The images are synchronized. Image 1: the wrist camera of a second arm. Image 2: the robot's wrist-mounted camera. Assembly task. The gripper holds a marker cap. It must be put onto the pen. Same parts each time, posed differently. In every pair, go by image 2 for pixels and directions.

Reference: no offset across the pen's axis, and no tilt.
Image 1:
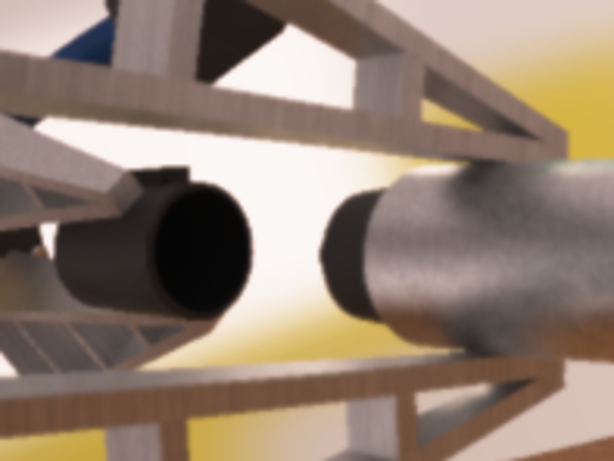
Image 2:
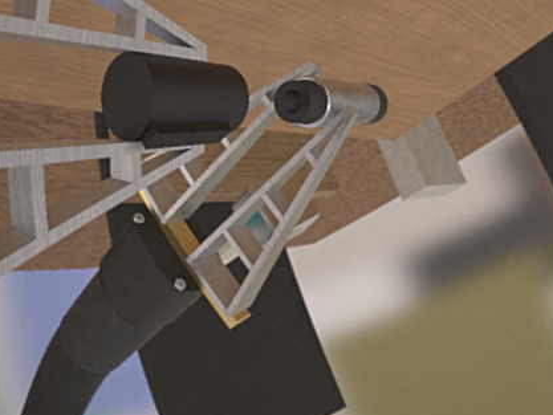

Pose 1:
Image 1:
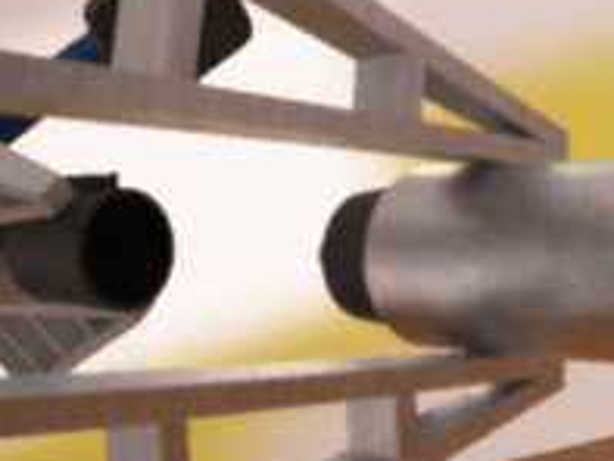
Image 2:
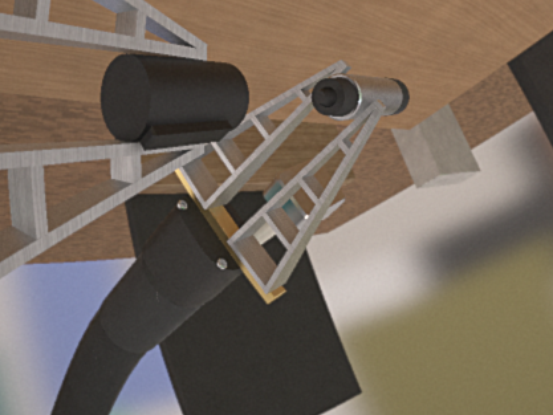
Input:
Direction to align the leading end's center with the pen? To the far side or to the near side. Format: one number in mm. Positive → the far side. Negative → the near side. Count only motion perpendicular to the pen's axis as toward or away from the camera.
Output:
0

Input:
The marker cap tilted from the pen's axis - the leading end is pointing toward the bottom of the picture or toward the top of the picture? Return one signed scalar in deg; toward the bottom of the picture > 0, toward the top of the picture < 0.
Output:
0

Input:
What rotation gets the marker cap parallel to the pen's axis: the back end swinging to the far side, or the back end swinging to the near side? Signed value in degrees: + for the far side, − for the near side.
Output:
0

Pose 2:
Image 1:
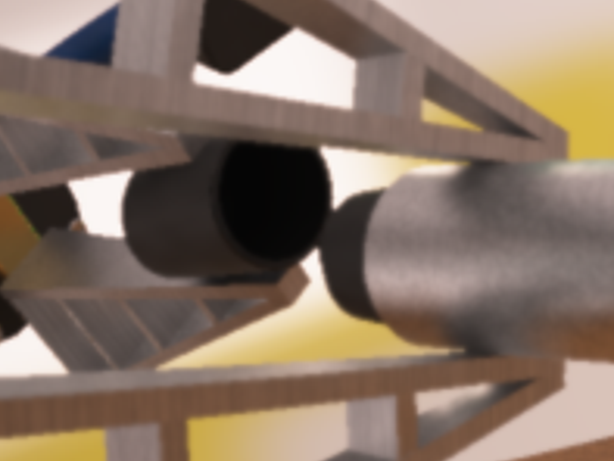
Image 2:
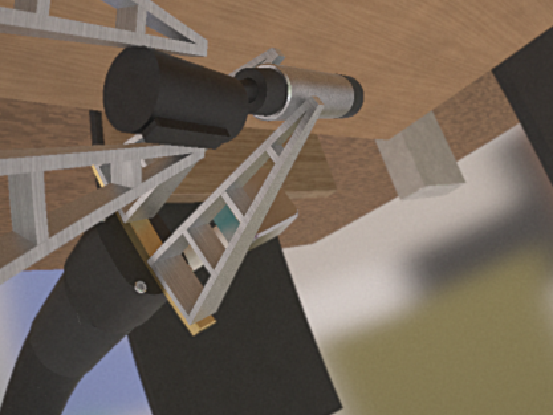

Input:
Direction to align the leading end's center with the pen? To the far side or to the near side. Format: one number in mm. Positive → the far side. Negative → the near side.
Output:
5

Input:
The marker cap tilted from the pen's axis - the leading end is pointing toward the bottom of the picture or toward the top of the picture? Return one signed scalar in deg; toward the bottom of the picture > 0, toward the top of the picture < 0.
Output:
7

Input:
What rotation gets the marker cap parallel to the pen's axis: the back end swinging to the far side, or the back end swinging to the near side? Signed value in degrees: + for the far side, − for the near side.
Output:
3

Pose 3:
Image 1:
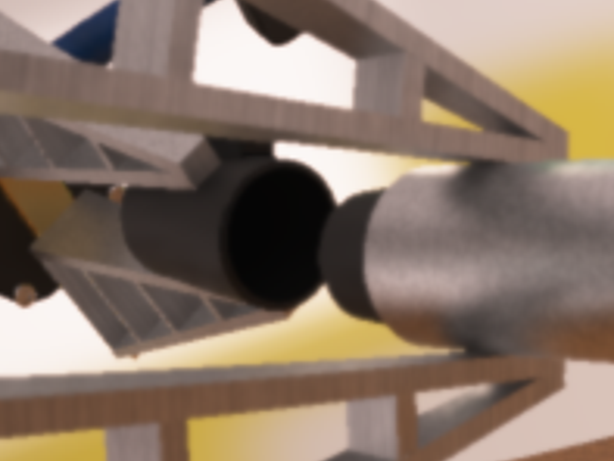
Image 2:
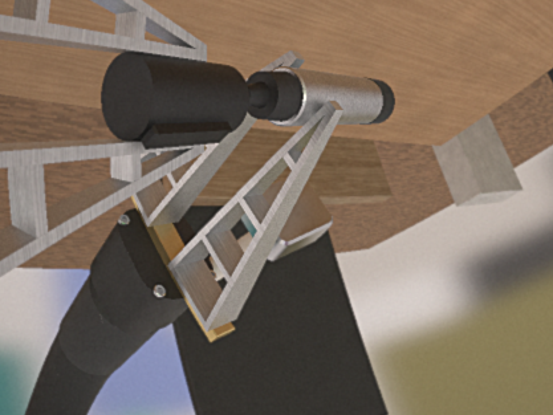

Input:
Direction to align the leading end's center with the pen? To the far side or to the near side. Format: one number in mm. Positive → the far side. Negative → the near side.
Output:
1

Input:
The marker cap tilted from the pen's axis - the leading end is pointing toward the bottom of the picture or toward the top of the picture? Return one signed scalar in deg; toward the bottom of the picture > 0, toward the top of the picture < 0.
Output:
0

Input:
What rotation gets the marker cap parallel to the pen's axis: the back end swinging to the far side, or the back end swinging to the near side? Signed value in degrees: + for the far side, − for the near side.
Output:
8

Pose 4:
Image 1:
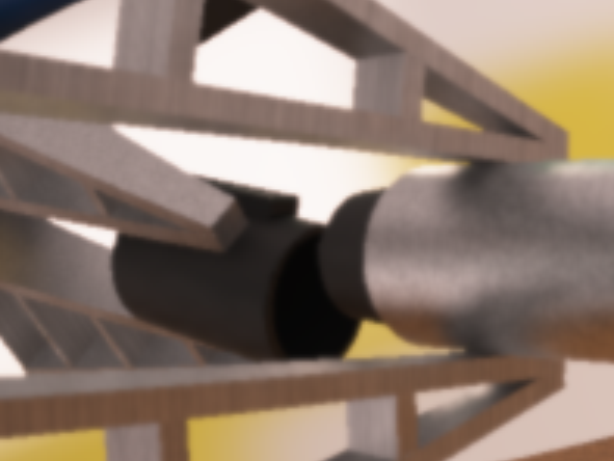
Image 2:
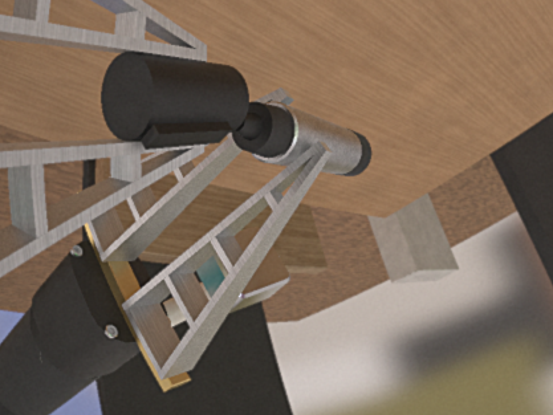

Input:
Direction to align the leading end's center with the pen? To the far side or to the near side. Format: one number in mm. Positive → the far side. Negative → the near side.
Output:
-4

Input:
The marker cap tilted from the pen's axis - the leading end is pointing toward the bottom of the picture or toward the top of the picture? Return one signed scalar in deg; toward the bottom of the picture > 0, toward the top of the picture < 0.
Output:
-11
